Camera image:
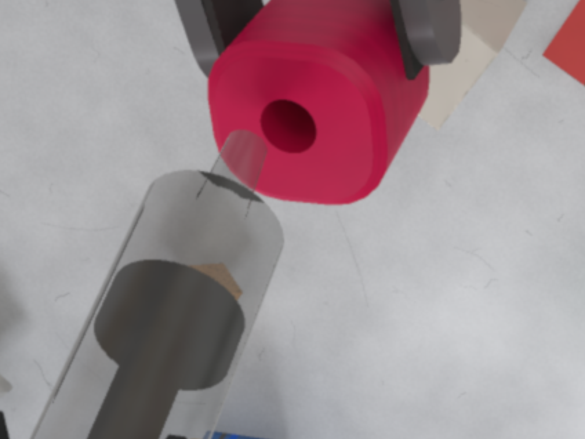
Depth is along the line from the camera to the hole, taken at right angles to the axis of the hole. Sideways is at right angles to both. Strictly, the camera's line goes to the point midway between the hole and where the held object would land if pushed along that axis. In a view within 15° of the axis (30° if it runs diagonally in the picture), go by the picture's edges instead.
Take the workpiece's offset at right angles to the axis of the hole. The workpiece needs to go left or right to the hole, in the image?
Right
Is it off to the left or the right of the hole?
left
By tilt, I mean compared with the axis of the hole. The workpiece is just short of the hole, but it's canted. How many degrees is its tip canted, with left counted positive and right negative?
+9.5°
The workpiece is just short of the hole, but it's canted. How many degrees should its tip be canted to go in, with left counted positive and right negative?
-9.5°
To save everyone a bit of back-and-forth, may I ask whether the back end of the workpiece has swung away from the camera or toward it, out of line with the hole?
Away
